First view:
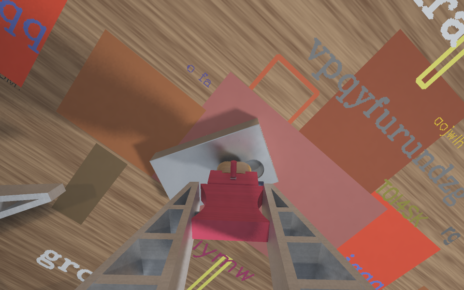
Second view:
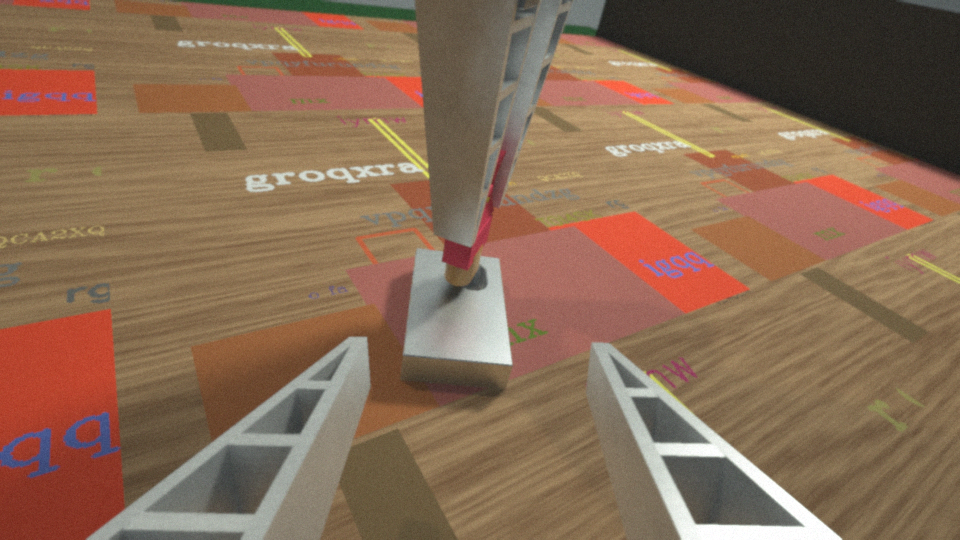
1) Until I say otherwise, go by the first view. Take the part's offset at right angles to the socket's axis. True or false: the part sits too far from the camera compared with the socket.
False
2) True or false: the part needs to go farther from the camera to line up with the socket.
True
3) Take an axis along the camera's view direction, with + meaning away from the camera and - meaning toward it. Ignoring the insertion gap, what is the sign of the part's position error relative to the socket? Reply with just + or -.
-
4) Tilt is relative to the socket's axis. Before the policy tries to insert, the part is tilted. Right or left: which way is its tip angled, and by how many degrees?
Right, 2 degrees
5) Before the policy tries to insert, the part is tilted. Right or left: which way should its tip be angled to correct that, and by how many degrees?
Left, 2 degrees
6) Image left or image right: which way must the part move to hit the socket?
Image right
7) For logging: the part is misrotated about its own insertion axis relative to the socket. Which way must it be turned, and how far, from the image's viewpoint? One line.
counterclockwise 21 degrees
